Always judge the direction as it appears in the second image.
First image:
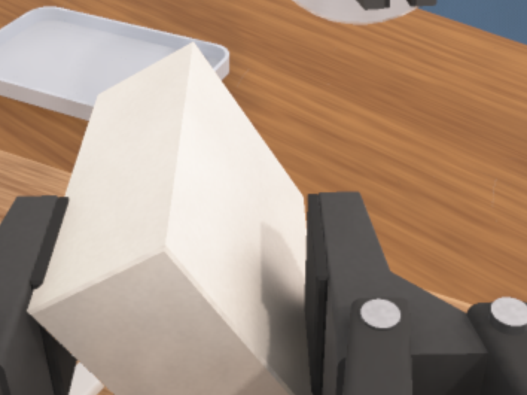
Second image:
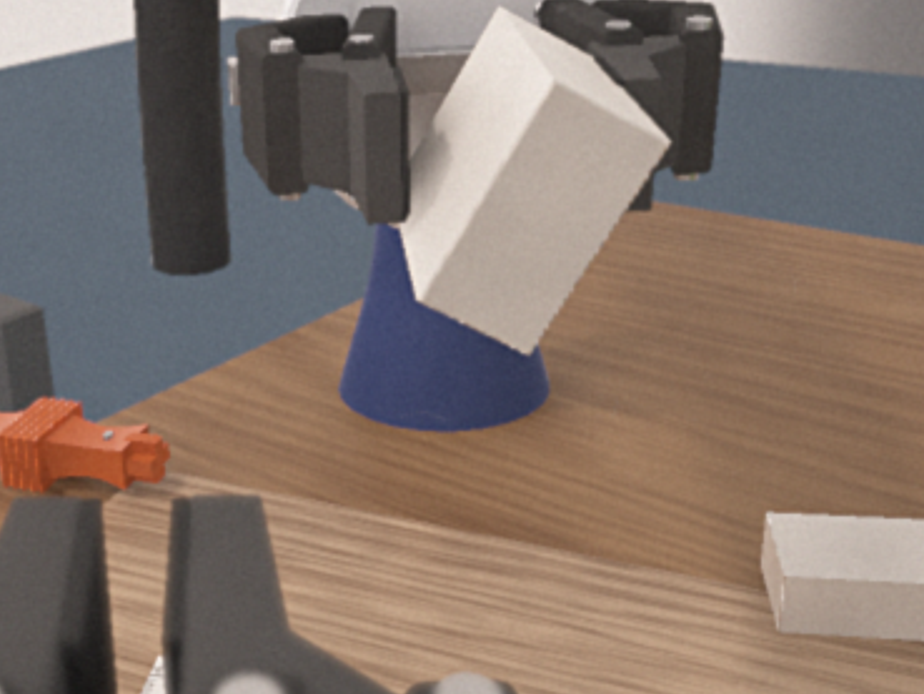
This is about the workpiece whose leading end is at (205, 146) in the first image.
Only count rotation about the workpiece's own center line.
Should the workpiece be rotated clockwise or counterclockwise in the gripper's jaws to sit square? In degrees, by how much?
counterclockwise, 30°
